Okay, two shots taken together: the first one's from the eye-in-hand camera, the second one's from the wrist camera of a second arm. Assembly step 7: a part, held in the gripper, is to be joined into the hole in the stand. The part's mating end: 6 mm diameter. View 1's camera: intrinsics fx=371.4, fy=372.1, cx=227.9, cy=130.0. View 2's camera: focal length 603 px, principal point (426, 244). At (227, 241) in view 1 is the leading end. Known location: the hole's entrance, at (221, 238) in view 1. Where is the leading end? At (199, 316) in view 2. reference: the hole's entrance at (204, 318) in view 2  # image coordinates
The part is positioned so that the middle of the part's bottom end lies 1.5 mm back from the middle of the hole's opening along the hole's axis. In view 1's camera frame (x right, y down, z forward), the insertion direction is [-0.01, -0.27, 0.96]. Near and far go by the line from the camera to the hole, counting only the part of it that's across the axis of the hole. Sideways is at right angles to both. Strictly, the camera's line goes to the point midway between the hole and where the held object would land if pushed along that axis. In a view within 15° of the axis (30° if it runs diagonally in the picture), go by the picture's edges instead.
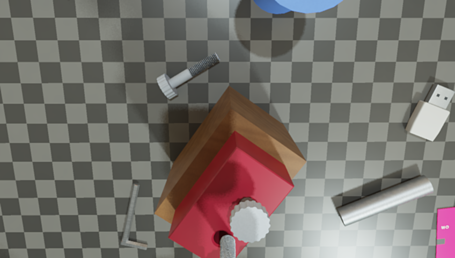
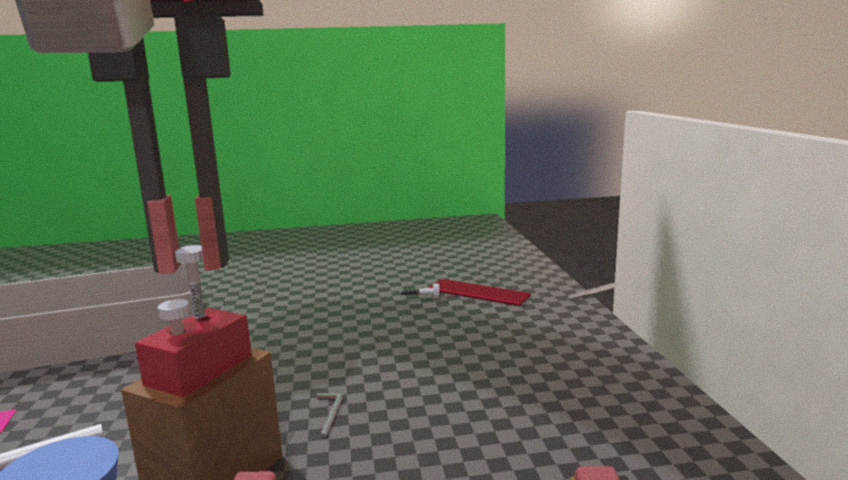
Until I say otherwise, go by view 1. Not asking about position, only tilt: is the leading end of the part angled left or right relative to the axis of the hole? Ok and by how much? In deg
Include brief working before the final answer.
Leading end at (227, 241)
10 mm back along its center line: (227, 256)
If it were straight, that would be at (227, 256)
The difference has a component of 0.1 px left
At about 2.66 px/mm, that's 0.1 / 2.66 = 0.0 mm
Its back end leans asin(0.0 / 10) = 0° that way
Final answer: 0 deg

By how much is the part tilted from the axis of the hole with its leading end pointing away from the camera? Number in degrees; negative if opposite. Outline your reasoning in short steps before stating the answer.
If it were straight, the part would be seen about 32° from end-on
It's seen about 32° from end-on
Its back end leans 32 - 32 = 0°
Final answer: 0

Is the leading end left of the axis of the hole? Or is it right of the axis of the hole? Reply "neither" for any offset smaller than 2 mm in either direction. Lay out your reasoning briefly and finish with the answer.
Leading end at (227, 241), hole at (221, 238)
Gap along the axis ≈ 1.5 mm
Pushed straight in, it lands at (227, 239)
Its miss has a component of 6.1 px right
Scale that way ≈ 2.47 px/mm
Offset = 6.1 / 2.47 = 2.5 mm
Final answer: right

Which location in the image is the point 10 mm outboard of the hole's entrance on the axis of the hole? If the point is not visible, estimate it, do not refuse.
(221, 253)

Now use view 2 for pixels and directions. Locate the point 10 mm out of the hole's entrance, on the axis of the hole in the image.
(202, 300)

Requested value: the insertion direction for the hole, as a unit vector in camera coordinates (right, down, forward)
[0.03, 0.96, 0.29]

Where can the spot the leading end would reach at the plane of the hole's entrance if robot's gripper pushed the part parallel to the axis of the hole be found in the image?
(199, 318)
